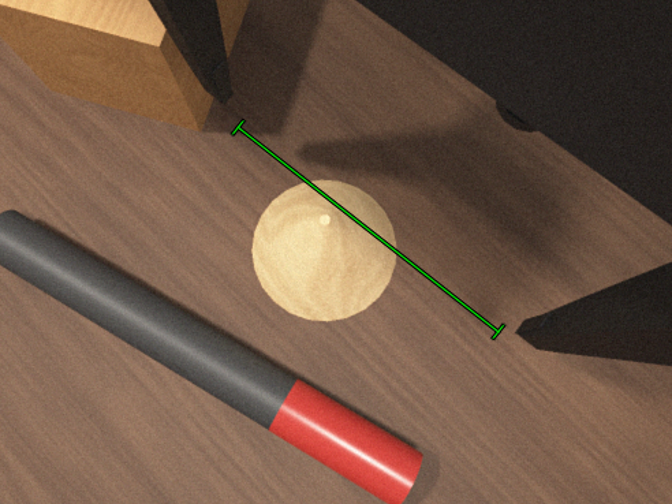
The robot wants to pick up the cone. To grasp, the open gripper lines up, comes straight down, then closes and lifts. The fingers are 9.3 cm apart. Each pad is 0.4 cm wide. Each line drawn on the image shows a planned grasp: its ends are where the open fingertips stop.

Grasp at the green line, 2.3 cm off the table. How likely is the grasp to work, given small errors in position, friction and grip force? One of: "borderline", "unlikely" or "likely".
unlikely
